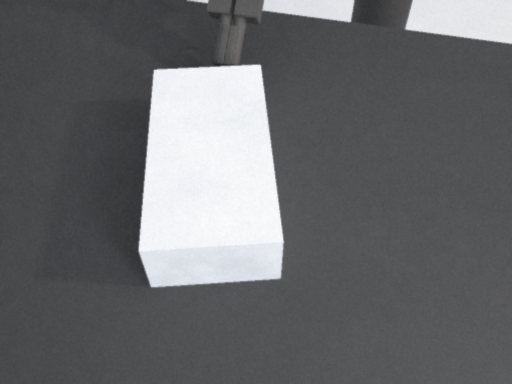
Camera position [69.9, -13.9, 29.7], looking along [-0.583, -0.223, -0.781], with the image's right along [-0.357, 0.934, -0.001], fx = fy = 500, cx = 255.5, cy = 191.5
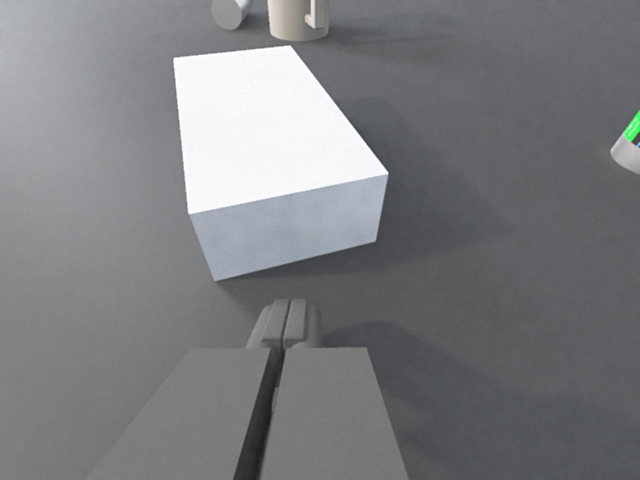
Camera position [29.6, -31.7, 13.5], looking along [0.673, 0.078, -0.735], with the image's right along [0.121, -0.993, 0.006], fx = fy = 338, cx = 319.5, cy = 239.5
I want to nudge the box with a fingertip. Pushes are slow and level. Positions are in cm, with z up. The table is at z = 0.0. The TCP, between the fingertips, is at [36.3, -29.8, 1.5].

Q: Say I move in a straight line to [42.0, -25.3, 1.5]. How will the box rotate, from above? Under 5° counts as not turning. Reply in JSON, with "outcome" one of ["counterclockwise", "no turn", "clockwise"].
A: {"outcome": "clockwise"}

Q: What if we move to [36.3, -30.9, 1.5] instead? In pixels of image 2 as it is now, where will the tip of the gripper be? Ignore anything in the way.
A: [320, 321]

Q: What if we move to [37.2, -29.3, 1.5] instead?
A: [283, 298]

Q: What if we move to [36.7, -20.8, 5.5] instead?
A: [26, 219]
